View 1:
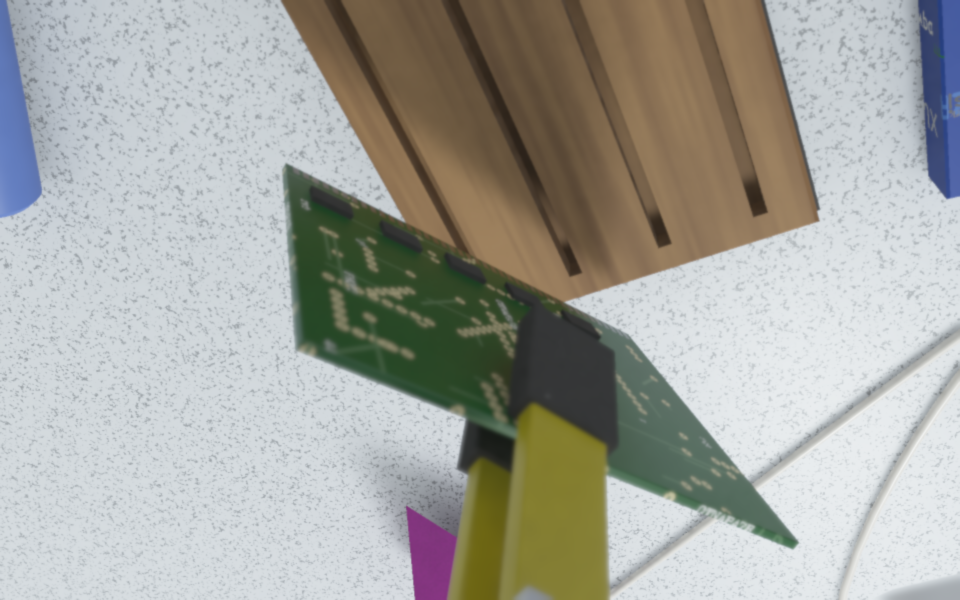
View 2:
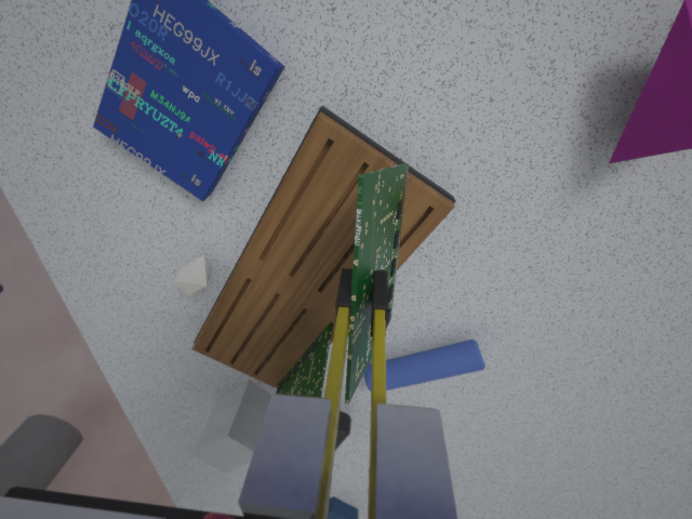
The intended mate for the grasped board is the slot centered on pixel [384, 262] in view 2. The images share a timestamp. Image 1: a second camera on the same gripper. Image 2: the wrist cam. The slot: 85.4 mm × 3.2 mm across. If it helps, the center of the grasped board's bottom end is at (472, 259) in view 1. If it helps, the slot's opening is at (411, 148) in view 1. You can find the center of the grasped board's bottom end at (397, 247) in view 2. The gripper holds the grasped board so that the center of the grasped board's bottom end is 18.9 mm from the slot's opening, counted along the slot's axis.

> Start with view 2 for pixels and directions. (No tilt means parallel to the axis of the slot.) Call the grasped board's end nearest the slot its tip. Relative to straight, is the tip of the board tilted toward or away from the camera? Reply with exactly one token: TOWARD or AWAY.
AWAY
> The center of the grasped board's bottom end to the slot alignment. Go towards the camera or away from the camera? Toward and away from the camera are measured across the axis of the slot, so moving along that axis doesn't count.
Away
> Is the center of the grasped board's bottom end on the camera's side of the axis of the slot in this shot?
Yes
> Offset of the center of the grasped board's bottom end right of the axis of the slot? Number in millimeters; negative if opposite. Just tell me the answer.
+7.8
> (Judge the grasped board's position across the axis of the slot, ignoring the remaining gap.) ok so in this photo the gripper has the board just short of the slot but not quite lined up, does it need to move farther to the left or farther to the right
farther to the left
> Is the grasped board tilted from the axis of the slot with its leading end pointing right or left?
Right
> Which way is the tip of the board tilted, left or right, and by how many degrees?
Right, 15 degrees
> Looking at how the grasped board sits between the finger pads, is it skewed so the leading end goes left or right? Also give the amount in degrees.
Right, 16°
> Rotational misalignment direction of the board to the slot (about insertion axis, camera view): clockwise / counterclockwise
counterclockwise
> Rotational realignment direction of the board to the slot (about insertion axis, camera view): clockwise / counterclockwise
clockwise
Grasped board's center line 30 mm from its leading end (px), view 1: (510, 327)
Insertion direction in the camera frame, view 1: [0.10, -0.56, 0.82]
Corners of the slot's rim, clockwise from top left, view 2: (429, 206), (433, 209), (348, 307), (344, 305)
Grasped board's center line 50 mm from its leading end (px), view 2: (369, 284)
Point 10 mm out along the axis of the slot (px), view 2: (385, 271)
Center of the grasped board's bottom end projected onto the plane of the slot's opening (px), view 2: (395, 231)
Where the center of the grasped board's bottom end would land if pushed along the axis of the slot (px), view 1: (481, 215)
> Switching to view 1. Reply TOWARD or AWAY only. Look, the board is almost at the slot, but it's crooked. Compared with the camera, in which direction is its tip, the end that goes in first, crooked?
AWAY
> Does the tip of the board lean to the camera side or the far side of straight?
It leans to the far side, by 13°.
